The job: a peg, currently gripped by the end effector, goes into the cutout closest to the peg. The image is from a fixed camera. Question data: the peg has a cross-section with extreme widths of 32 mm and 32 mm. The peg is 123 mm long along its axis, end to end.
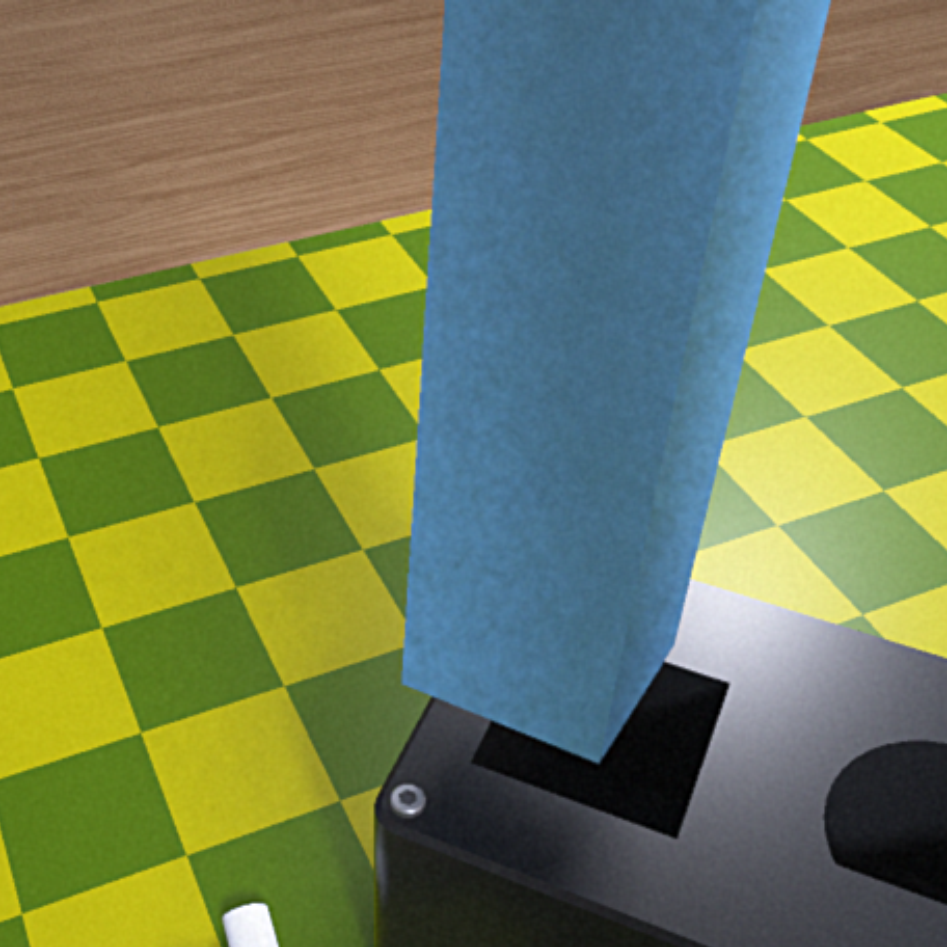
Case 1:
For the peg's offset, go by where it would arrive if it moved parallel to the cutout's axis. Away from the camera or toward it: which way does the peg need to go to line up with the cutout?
away
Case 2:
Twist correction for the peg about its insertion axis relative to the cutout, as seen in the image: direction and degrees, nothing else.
counterclockwise 5.9°
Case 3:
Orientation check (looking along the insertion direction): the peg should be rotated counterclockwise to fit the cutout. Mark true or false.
True
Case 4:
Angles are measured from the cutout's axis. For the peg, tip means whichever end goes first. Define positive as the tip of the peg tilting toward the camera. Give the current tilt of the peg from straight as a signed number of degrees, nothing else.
10.6
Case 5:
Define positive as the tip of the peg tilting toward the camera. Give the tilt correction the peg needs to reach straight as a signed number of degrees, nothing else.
-10.6
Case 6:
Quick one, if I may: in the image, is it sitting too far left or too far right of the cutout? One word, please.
left
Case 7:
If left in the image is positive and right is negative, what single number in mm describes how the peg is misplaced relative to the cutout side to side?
+11.7 mm
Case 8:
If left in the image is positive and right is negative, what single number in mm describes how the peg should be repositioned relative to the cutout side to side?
-11.7 mm
